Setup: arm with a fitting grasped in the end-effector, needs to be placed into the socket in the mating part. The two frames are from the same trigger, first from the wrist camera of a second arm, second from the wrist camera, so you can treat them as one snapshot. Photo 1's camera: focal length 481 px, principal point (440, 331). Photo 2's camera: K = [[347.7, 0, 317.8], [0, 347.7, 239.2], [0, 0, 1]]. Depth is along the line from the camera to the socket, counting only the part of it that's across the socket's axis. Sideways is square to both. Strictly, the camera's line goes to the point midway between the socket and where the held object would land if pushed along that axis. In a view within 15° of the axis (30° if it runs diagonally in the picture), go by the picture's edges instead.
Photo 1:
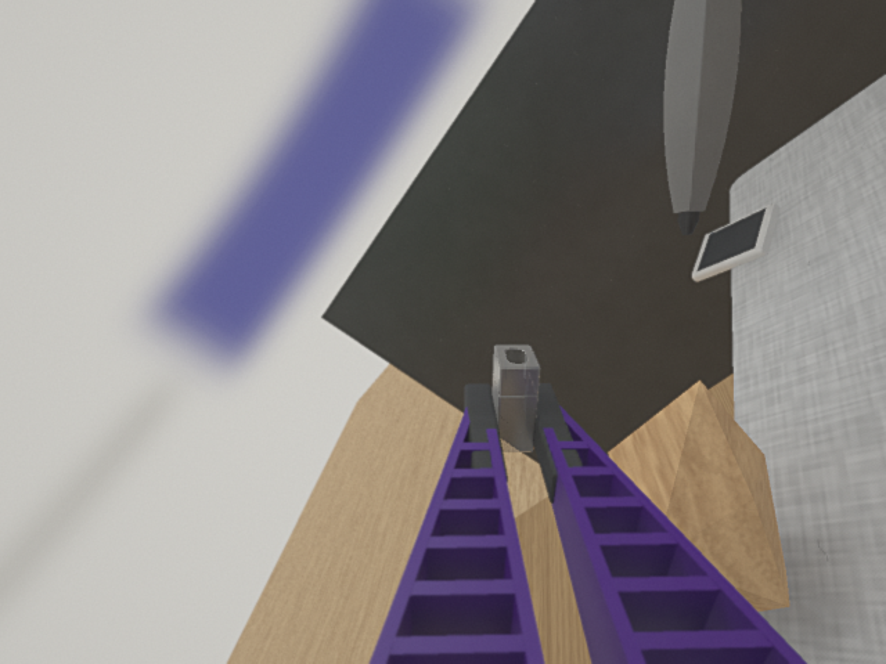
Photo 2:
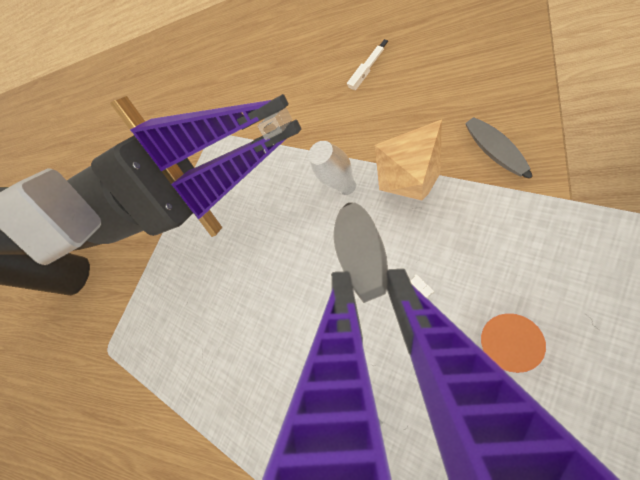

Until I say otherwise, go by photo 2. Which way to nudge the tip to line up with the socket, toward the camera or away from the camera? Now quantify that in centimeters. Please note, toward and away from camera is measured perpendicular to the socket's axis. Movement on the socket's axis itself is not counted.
Toward, 0.63 cm
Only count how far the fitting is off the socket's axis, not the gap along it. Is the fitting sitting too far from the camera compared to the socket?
Yes
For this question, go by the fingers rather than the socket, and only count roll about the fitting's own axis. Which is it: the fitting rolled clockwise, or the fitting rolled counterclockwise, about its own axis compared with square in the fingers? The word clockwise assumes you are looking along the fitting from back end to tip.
Counterclockwise
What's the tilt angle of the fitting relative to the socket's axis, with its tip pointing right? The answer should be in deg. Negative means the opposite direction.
-8
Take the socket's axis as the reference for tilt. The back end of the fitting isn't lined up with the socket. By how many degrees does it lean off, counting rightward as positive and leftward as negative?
+8°
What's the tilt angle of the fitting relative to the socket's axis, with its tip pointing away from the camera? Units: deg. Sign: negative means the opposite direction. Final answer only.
12
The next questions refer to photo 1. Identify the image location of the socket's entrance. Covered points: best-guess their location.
(516, 355)
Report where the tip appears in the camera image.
(687, 235)
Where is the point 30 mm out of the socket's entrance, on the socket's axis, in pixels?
(524, 229)
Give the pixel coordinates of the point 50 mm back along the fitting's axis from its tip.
(701, 39)
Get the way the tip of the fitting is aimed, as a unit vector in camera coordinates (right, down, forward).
[0.01, 0.99, 0.16]
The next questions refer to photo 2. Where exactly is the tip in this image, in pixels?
(347, 204)
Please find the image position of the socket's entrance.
(269, 129)
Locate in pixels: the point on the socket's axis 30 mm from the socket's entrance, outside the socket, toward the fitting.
(251, 147)
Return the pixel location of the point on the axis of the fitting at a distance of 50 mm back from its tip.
(360, 250)
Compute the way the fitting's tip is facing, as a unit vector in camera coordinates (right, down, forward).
[-0.03, -0.48, 0.88]
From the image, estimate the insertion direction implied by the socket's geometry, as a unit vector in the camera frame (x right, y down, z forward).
[0.19, -0.57, 0.80]
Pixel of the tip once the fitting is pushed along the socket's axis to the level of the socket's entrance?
(352, 186)
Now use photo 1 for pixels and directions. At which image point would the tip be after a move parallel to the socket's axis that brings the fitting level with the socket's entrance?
(672, 309)
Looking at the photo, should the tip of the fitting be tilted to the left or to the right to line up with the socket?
To the left.
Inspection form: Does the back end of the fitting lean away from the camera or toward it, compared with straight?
The back end leans 13° away from the camera.
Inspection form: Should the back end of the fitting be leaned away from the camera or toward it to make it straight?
The back end should be leaned 13° toward the camera.
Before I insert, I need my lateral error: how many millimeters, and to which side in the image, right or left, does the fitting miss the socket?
37.1 mm, right
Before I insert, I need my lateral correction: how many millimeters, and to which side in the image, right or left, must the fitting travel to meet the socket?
37.1 mm, left
